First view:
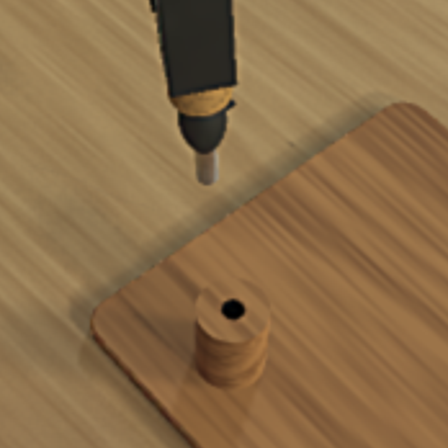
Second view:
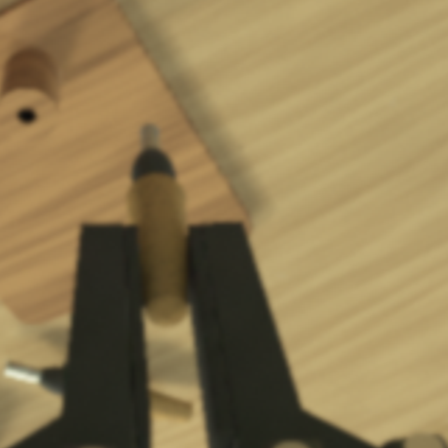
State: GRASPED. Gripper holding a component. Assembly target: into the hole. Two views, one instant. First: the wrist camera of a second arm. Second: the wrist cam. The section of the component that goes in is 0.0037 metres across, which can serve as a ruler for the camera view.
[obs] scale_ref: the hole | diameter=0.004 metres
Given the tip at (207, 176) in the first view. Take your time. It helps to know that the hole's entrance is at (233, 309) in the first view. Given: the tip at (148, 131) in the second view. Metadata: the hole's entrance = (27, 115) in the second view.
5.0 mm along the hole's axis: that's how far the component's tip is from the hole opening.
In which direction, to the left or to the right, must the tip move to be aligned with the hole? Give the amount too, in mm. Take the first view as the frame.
Right, 5 mm

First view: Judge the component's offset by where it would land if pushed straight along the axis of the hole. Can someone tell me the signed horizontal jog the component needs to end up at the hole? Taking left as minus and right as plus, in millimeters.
+5 mm

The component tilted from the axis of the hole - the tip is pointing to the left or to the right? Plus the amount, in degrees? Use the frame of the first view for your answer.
Right, 4.3 degrees

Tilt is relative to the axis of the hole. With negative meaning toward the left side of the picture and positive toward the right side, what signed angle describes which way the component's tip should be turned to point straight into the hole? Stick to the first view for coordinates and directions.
-4.3°

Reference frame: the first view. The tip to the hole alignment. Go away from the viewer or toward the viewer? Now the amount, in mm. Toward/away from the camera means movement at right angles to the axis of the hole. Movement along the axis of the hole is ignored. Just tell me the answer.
Toward, 22 mm

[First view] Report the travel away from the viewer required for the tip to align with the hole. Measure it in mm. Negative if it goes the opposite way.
-22

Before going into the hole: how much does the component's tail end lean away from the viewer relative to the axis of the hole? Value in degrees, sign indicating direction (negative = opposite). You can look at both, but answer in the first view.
-0.6

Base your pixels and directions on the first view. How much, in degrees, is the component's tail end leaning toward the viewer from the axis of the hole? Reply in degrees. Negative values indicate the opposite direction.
0.6

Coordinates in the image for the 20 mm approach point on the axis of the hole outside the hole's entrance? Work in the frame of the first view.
(237, 239)

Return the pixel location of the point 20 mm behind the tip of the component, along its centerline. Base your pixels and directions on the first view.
(200, 101)

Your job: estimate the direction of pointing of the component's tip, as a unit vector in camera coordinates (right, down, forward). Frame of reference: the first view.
[0.09, 0.58, 0.81]

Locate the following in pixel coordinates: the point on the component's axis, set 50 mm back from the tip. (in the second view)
(166, 304)

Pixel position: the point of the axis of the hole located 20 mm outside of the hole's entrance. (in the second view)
(19, 178)

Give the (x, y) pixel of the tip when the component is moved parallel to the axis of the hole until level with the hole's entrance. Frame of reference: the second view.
(147, 116)

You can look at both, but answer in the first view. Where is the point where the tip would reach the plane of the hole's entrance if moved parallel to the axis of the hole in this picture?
(206, 194)
